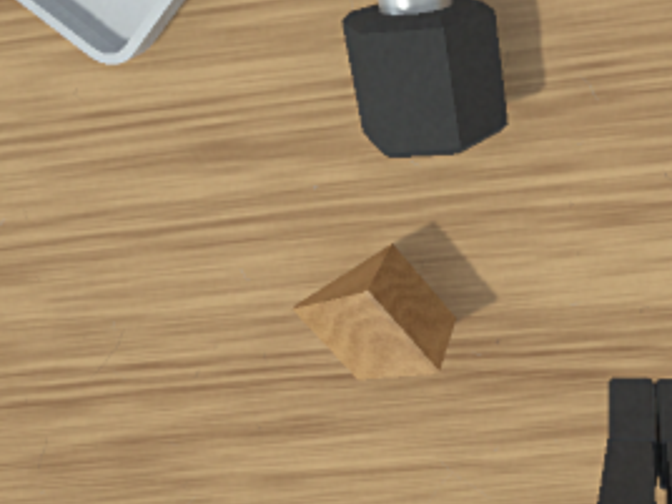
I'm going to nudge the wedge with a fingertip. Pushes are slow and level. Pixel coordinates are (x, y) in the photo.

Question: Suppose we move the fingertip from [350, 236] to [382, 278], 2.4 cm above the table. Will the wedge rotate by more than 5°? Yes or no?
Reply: Yes
